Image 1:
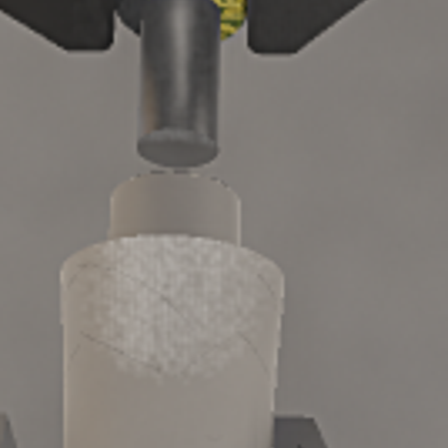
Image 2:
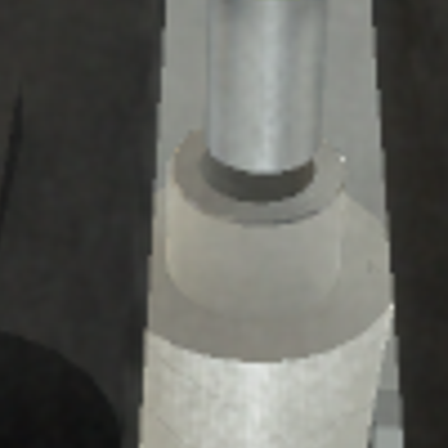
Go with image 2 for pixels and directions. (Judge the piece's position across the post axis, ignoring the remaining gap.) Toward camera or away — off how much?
3 mm away from the camera.
